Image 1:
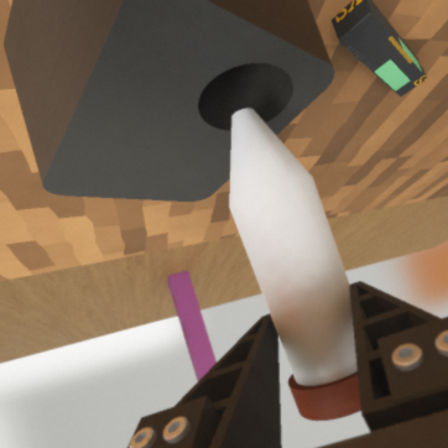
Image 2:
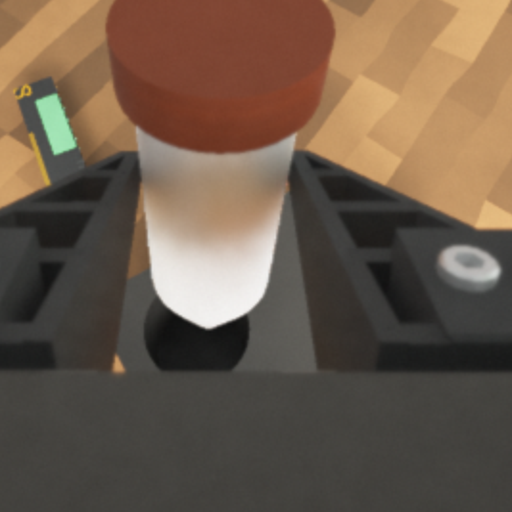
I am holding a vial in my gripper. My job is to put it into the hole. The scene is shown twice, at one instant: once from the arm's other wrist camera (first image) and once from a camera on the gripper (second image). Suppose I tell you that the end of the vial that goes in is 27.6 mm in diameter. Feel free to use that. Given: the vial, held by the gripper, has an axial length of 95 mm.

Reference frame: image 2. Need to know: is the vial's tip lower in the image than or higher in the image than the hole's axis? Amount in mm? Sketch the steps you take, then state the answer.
Leading end at (208, 315), hole at (196, 328)
Gap along the axis ≈ 1.0 mm
Pushed straight in, it lands at (208, 316)
Its miss has a component of 12.1 px up in the image
Scale that way ≈ 3.7 px/mm
Offset = 12.1 / 3.7 = 3.3 mm
Answer: Higher, 3.3 mm
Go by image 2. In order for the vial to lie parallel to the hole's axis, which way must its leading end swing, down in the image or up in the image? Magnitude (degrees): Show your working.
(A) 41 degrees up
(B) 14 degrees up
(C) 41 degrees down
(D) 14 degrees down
Leading end at (208, 315)
50 mm back along its center line: (212, 205)
If it were straight, that would be at (205, 259)
The difference has a component of 55.5 px up in the image
At about 4.7 px/mm, that's 55.5 / 4.7 = 11.8 mm
Its tail end leans asin(11.8 / 50) = 14° that way, so its leading end points down in the image
Answer: B
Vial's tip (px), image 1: (242, 113)
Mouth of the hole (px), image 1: (247, 100)
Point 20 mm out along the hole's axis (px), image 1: (268, 162)
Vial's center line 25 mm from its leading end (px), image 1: (271, 193)
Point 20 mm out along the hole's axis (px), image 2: (194, 312)
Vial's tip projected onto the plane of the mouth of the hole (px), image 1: (241, 110)
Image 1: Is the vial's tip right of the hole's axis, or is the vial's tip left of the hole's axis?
Left
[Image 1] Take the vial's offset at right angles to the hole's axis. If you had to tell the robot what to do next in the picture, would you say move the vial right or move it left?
I'd say move it right.
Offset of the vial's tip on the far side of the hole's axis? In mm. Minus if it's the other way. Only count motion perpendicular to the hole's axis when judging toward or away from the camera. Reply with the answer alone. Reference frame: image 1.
3.9
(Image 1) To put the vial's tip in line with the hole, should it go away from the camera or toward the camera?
Toward
